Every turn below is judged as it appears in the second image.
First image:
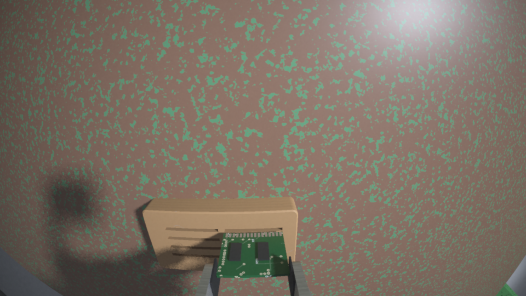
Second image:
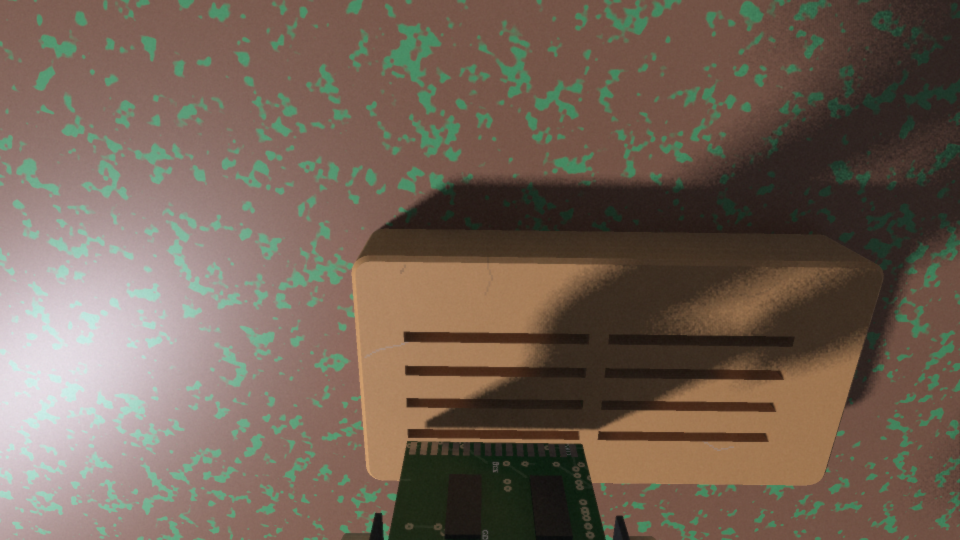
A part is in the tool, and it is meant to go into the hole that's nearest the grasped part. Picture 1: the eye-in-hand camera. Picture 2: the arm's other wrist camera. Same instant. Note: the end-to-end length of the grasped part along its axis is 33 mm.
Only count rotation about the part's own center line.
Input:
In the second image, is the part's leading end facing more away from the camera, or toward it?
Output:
away

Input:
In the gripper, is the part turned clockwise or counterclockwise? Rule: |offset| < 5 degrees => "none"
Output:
none
